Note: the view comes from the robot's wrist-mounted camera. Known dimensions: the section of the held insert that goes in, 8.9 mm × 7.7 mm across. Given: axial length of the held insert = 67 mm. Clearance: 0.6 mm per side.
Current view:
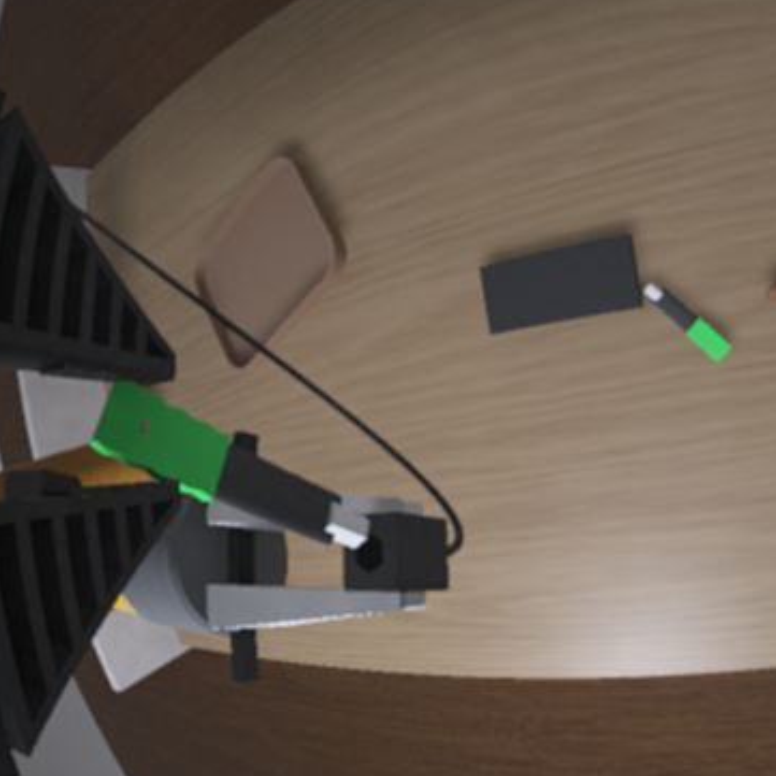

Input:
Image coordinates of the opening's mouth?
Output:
[368, 552]
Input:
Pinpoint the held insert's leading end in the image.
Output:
[358, 530]
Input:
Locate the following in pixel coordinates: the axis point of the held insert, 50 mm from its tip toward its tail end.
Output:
[174, 447]
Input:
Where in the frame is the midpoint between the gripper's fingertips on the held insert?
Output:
[161, 431]
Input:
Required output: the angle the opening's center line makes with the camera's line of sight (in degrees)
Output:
38°
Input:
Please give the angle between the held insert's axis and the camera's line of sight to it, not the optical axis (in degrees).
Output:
56°
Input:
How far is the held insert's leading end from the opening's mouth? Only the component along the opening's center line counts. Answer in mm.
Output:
4.0 mm
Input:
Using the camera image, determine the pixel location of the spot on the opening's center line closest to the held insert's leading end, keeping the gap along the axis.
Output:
[358, 552]
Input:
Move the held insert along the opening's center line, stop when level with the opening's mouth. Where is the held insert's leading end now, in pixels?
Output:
[368, 531]
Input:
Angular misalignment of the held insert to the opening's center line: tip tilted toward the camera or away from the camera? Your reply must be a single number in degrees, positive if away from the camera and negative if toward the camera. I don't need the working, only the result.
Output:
-15
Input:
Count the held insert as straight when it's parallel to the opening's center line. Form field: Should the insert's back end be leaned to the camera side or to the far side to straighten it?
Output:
The back end should be leaned 15° to the camera side.
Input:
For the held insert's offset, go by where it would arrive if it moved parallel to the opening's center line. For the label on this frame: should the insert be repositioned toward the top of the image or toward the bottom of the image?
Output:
Bottom
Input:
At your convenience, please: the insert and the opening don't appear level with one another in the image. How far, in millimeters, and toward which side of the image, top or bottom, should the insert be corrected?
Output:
Toward the bottom, 5.2 mm
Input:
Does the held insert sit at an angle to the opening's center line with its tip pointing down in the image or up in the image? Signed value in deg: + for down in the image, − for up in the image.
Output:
13
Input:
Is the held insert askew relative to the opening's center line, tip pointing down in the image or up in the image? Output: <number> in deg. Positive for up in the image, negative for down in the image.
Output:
-13
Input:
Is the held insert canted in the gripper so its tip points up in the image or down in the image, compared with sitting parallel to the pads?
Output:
down
